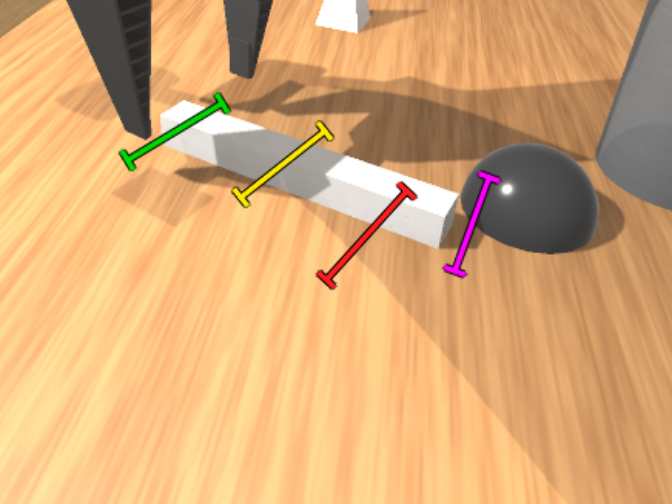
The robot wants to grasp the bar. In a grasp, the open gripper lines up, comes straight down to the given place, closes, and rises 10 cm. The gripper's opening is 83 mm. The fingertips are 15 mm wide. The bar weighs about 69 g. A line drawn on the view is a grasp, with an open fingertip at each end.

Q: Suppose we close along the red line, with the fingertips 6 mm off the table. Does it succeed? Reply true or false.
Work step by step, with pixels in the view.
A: Open fingertips: [326, 279] and [406, 191]
Way in: clear.
The fingers overlap it by 15 mm from their tips.
Width at the pads: 22 mm
Once gripped, the pads press on it about 5° from head-on.
Weight: about 69 g
Center of mass: [298, 167], 56 mm horizontally from the middle of where it's gripped
The pads can hold that.
Answer: true
